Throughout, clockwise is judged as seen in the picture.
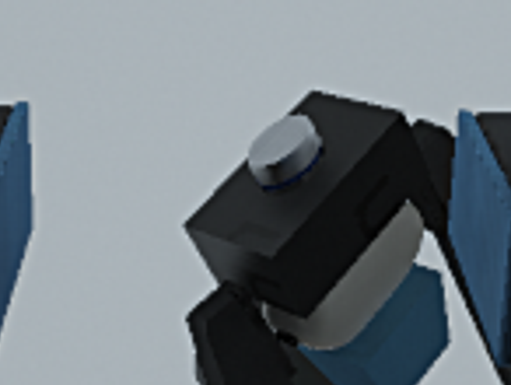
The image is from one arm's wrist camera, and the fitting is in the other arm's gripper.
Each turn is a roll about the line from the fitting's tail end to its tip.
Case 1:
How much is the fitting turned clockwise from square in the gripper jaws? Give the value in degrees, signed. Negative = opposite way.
-11
